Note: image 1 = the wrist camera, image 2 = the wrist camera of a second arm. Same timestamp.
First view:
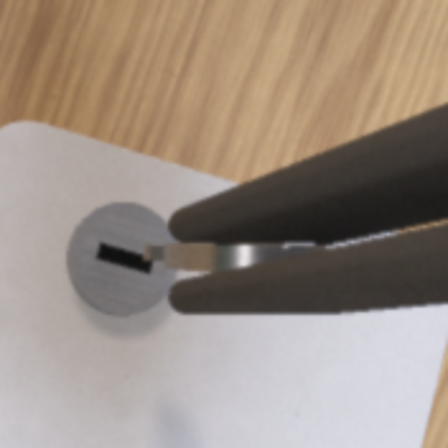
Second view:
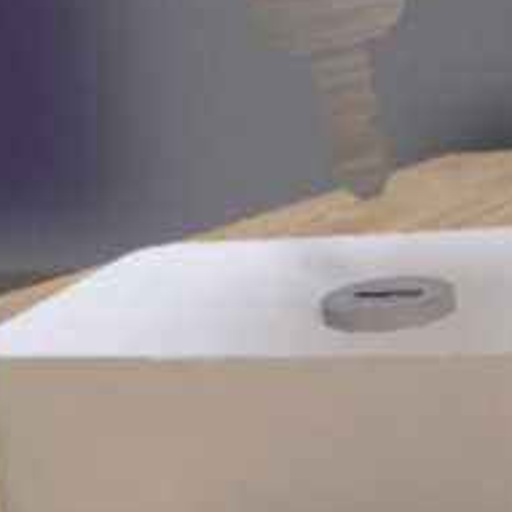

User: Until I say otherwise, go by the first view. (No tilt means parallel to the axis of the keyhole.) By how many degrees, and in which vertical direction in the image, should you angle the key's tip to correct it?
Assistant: 8° down
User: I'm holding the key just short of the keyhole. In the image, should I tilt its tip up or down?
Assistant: Down
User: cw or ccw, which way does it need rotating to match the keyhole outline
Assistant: cw
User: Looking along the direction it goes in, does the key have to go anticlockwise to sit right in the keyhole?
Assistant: No
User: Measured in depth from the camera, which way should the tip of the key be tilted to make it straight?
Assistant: Away from the camera
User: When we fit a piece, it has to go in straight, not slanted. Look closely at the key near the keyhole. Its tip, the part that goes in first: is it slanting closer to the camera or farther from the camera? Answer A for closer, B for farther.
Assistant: A
